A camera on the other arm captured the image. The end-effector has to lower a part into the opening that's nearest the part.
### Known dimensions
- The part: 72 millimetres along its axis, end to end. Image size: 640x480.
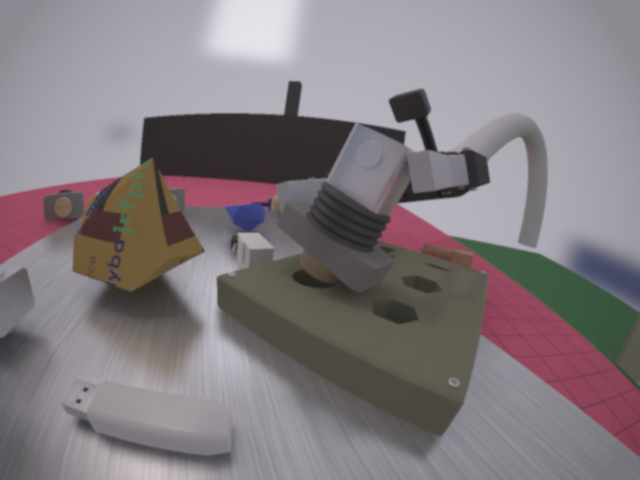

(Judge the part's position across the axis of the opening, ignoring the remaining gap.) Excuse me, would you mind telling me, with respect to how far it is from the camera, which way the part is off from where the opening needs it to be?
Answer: Too far from the camera
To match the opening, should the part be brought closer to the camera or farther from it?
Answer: Closer
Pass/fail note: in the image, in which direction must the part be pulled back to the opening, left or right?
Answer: Left
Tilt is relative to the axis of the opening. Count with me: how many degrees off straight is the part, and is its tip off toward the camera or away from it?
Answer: 6 degrees, away from the camera.
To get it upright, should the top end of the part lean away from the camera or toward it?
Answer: away
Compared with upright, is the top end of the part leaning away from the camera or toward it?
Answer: toward
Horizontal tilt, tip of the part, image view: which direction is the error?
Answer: Left
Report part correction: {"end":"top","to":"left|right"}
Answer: {"end":"top","to":"left"}
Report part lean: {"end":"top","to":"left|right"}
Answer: {"end":"top","to":"right"}
